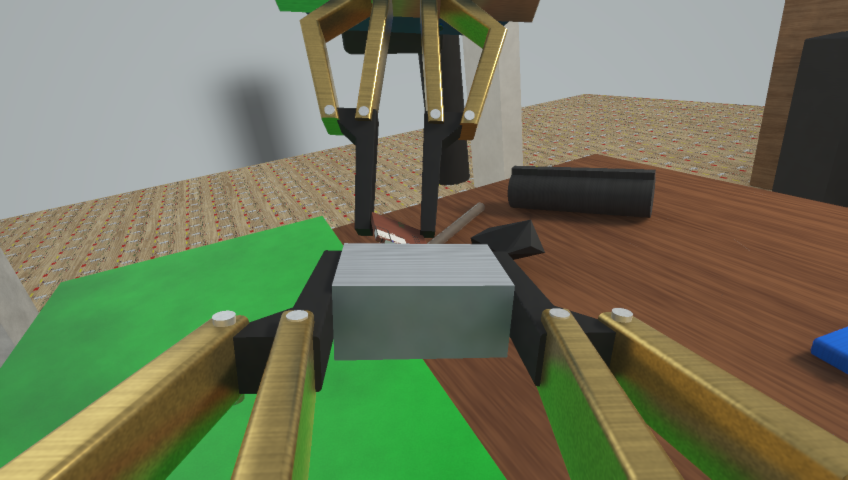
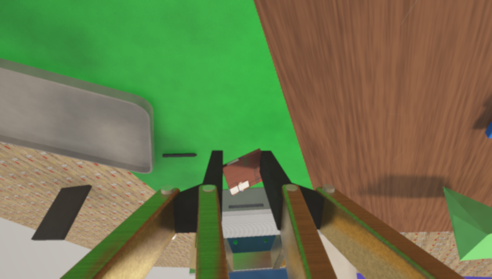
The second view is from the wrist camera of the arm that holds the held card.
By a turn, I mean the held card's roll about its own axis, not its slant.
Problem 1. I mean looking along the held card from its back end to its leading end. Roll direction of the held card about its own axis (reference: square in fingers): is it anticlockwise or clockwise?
anticlockwise
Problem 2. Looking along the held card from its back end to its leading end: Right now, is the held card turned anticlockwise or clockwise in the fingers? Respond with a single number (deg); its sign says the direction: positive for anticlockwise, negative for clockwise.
23.0
